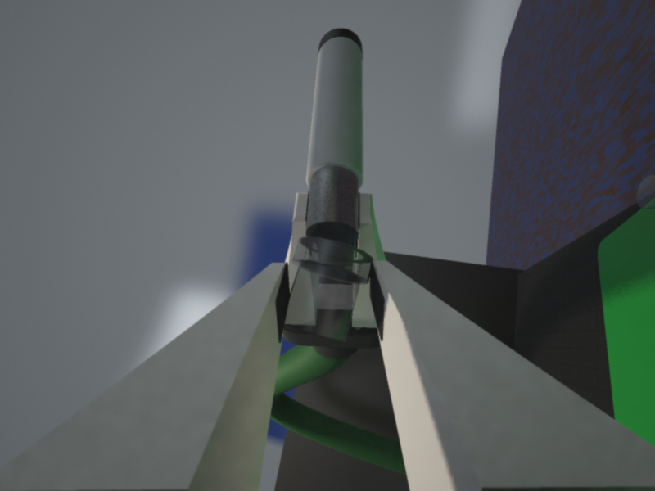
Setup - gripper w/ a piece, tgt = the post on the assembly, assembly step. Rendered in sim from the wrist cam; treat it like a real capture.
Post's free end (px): (331, 235)
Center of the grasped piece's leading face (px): (335, 250)
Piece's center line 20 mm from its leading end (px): (323, 293)
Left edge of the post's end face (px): (305, 233)
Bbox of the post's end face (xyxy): [305, 221, 358, 247]
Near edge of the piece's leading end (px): (334, 240)
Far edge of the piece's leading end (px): (336, 259)
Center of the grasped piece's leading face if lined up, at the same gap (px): (331, 247)
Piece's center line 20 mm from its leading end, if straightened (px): (334, 292)
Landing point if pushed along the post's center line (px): (336, 238)
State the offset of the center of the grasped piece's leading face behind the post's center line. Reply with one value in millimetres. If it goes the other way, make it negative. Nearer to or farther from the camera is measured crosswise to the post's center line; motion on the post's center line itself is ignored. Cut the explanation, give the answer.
3
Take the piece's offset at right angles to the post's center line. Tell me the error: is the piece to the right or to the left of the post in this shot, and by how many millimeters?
To the right, 2 millimeters
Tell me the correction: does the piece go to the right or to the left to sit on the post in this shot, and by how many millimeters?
To the left, 2 millimeters
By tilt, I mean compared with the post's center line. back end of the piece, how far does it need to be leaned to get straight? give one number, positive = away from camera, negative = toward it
-13.3°
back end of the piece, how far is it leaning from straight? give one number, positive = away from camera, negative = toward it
+13.3°
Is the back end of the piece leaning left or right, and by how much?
Left, 12.8°
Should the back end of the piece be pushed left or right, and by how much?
Right, 12.8°
